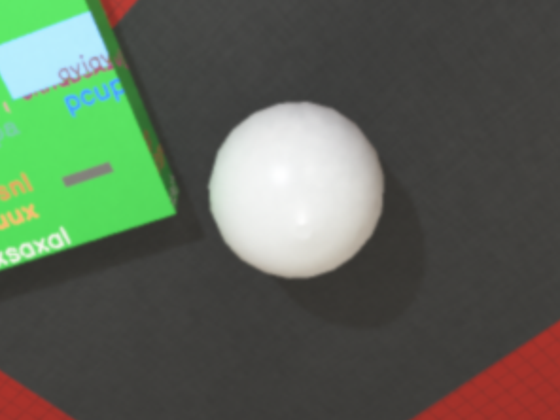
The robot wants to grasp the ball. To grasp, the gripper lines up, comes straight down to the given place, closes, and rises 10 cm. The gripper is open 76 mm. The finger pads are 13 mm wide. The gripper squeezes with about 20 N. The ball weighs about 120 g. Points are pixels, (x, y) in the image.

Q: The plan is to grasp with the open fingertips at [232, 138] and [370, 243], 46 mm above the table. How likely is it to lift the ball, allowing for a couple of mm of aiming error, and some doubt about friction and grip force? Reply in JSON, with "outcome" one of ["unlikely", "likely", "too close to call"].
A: {"outcome": "likely"}
